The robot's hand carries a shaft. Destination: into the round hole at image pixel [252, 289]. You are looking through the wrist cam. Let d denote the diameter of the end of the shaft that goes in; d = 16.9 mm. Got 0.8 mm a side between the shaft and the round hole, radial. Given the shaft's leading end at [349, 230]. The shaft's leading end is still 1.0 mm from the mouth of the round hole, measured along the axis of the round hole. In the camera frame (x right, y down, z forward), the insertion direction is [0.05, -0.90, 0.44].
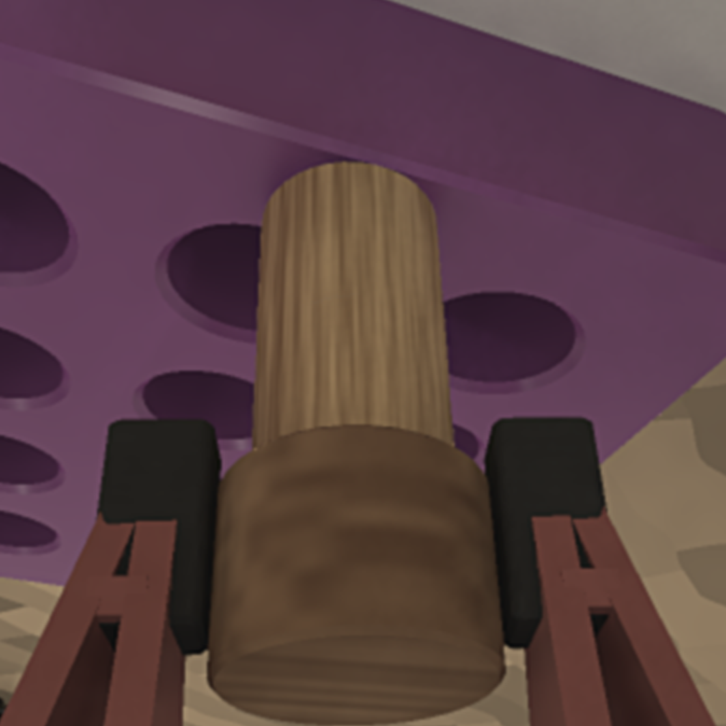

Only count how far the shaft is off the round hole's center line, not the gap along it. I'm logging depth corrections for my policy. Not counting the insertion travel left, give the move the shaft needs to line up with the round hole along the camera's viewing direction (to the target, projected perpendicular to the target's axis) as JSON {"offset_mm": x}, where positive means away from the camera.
{"offset_mm": 12.8}
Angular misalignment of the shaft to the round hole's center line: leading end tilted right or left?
left
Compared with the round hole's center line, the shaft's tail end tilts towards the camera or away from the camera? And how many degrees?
towards, 4°
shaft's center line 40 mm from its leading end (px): [356, 616]
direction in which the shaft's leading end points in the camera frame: [-0.04, -0.87, 0.49]
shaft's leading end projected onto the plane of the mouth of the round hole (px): [350, 222]
